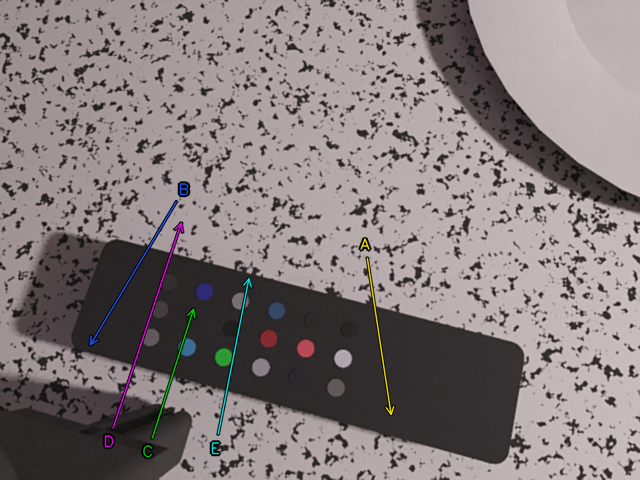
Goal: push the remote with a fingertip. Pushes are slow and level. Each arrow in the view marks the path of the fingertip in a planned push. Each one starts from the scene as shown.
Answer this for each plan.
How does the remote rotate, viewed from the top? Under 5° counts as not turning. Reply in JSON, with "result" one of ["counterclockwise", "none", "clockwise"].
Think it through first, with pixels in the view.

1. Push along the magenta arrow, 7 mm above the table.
Center of mass: (297, 346)
Path: (112, 428) to (181, 223)
Looking along the push, its line passes 67 mm left of the center of mass.
Pushing on the left turns it clockwise.
Answer: {"result": "clockwise"}

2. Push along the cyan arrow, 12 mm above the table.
Center of mass: (297, 346)
Path: (218, 434) to (248, 278)
Looking along the push, its line passes 26 mm left of the center of mass.
Pushing on the left turns it clockwise.
Answer: {"result": "clockwise"}

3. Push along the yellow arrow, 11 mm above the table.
Center of mass: (297, 346)
Path: (367, 257) to (391, 414)
Looking along the push, its line passes 36 mm left of the center of mass.
Pushing on the left turns it clockwise.
Answer: {"result": "clockwise"}

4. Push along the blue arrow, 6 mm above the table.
Center of mass: (297, 346)
Path: (176, 201) to (90, 344)
Looking along the push, its line passes 82 mm right of the center of mass.
Pushing on the right turns it counterclockwise.
Answer: {"result": "counterclockwise"}
